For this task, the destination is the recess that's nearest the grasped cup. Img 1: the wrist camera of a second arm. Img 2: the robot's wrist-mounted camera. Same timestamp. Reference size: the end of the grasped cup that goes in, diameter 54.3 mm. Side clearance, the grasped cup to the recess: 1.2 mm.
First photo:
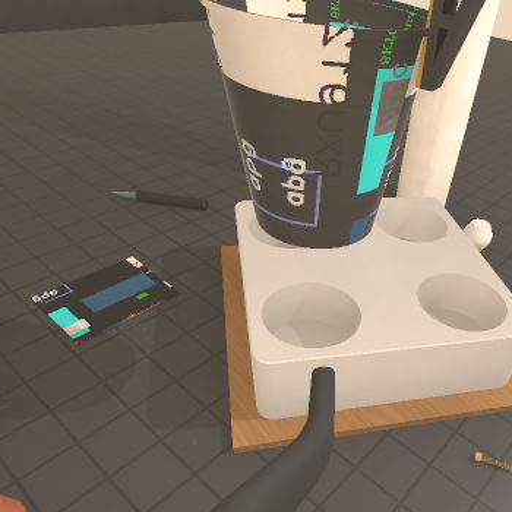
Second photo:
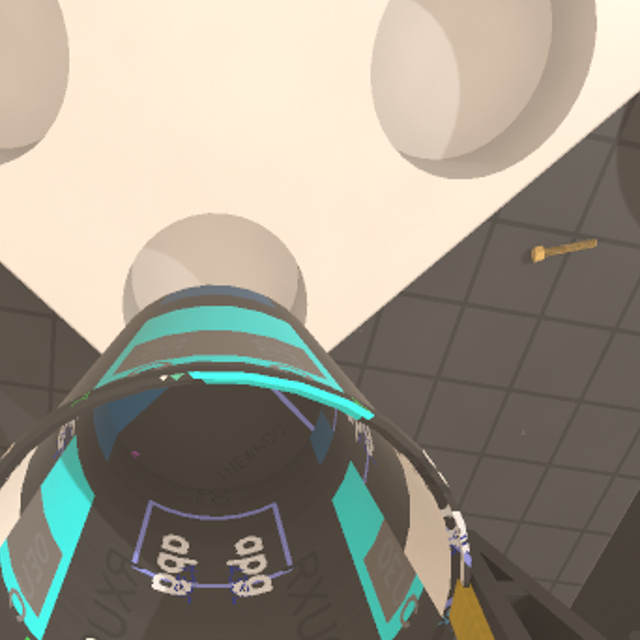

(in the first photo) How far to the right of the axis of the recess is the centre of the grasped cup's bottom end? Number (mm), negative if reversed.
0

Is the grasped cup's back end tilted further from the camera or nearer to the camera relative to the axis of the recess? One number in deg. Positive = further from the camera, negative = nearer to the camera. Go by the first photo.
0.0
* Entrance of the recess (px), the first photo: (311, 312)
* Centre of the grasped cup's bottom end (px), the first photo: (315, 216)
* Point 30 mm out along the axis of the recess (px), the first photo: (313, 269)
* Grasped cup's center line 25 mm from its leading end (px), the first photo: (317, 162)
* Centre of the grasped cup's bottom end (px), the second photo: (214, 396)
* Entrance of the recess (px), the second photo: (214, 310)
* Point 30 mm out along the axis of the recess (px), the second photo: (214, 348)
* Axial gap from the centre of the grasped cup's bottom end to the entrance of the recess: 60 mm
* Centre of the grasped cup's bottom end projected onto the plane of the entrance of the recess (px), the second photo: (214, 312)
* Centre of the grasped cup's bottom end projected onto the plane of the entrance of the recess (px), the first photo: (311, 313)
